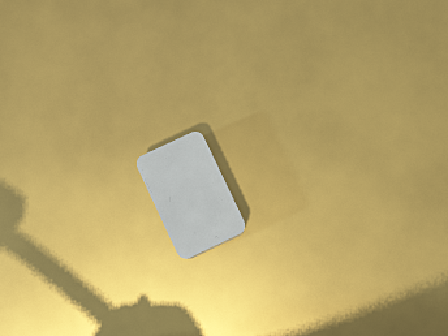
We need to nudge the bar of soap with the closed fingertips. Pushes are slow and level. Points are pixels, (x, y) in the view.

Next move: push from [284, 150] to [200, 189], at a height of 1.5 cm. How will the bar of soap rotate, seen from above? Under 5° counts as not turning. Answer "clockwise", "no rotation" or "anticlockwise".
no rotation
